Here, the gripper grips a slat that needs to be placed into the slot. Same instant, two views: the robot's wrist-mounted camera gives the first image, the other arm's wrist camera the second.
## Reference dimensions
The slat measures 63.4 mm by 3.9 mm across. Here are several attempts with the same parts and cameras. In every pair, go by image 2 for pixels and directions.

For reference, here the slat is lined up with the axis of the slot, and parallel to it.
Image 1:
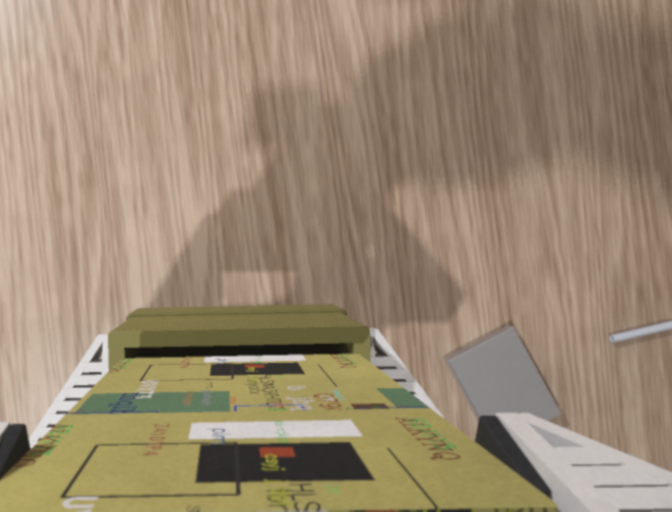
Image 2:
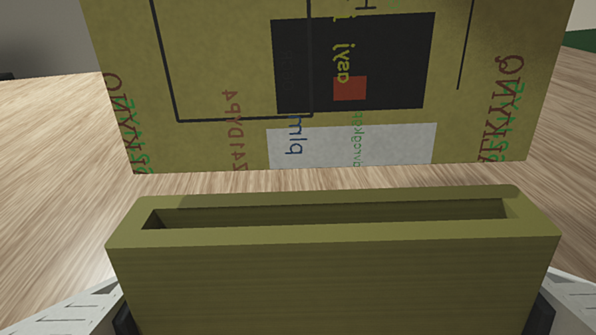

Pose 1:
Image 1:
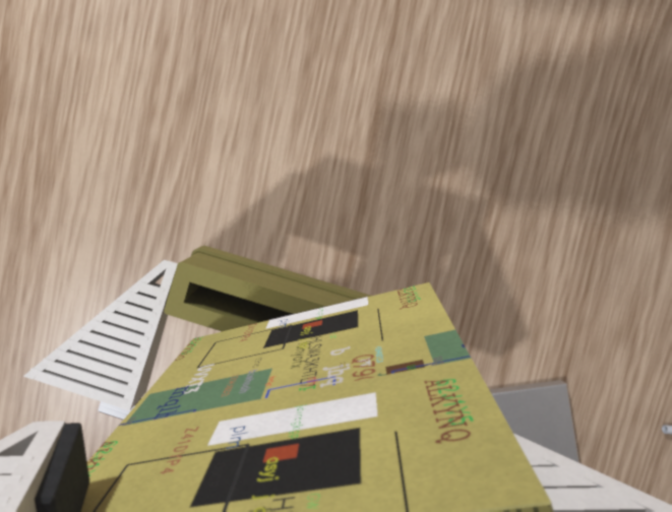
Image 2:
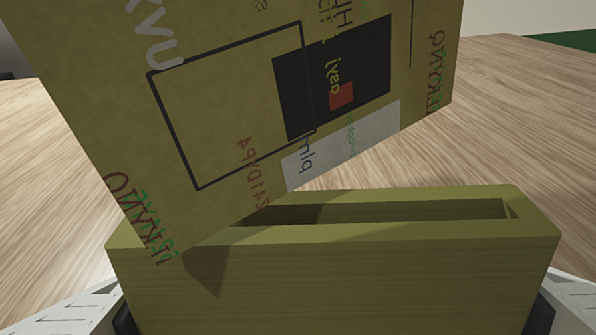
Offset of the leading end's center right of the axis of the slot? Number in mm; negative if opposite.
-0.1

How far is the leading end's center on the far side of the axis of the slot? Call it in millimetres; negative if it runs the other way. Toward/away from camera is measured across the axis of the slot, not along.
4.0
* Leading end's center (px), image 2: (324, 165)
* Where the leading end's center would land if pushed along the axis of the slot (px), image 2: (325, 200)

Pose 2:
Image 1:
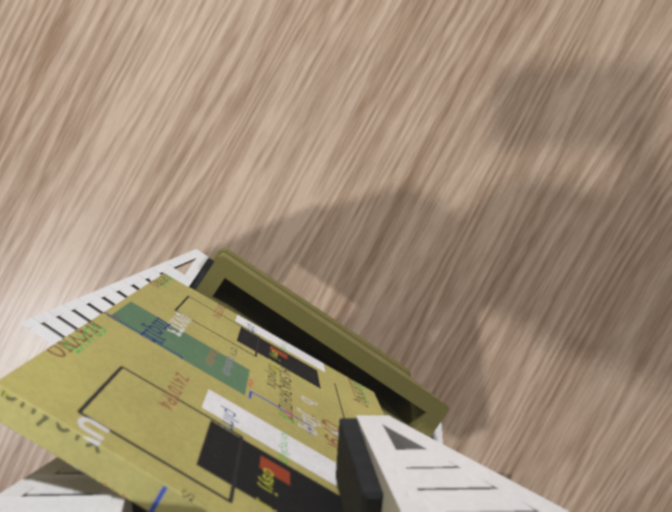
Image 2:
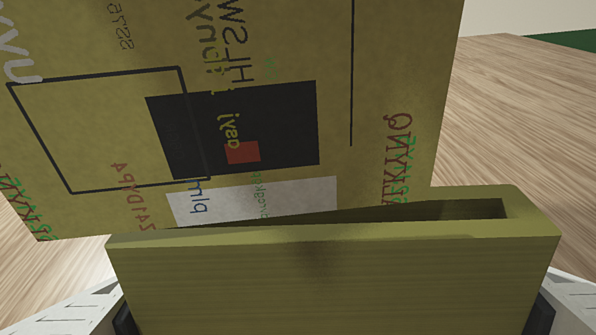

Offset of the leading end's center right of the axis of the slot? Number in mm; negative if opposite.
-15.6

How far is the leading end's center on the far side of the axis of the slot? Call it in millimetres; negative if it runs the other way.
-2.7
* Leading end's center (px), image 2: (235, 213)
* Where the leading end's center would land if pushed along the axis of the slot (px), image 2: (238, 230)

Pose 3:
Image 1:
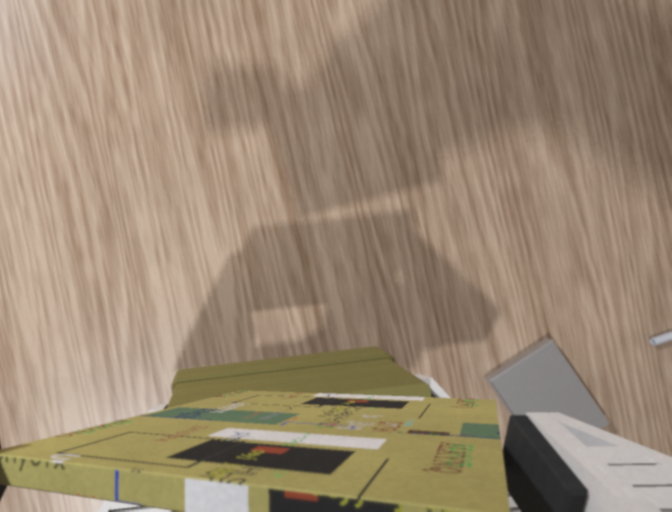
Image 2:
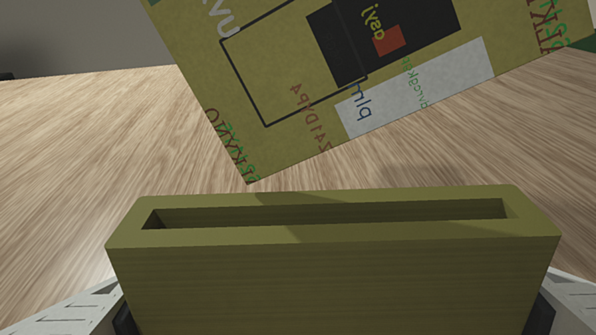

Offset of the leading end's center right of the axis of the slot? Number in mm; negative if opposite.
11.8

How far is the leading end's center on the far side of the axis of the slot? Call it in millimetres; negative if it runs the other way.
11.3
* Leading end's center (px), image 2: (396, 117)
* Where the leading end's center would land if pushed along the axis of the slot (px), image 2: (390, 184)

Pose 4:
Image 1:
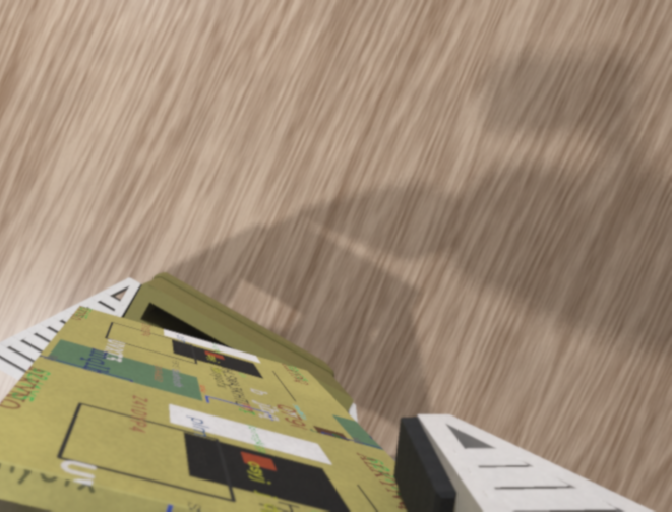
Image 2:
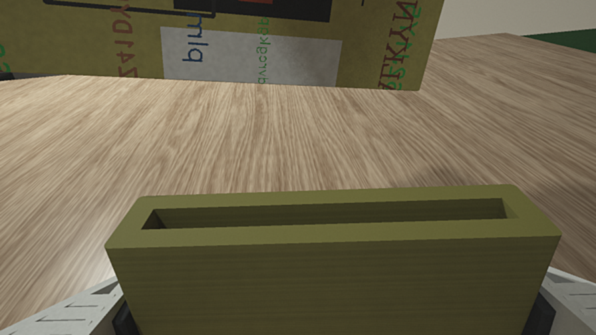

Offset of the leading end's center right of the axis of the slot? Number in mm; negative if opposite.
-14.5

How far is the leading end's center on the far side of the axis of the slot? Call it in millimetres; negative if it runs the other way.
3.6
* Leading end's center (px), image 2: (228, 79)
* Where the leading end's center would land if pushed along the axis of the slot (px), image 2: (246, 208)
